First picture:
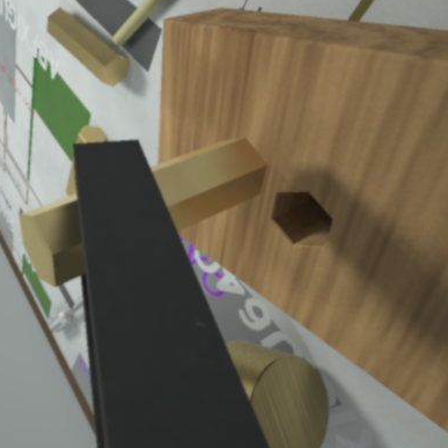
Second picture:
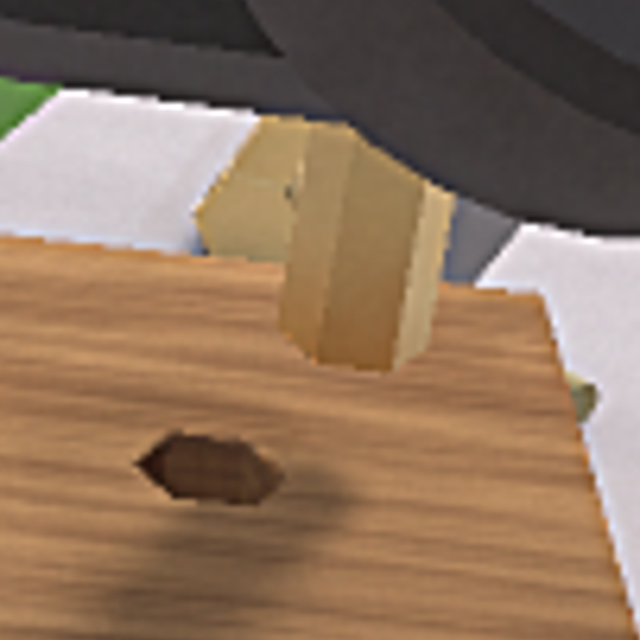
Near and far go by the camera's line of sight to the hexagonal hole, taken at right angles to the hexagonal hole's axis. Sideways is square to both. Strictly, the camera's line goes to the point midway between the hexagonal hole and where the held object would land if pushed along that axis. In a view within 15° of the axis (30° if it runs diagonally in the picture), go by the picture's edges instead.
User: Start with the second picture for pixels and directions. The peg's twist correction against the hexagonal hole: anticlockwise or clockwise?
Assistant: The twist correction is anticlockwise.
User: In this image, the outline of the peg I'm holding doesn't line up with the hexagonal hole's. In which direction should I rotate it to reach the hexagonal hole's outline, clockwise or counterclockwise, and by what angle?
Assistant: Counterclockwise, 2°.
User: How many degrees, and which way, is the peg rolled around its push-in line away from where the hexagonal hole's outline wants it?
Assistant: 2° clockwise.
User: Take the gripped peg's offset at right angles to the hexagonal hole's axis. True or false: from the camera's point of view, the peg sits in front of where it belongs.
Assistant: False
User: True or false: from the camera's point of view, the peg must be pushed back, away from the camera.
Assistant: False
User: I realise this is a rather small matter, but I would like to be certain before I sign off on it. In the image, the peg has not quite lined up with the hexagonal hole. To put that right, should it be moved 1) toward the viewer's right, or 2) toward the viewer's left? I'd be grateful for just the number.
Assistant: 2
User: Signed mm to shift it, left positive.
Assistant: 12.9 mm
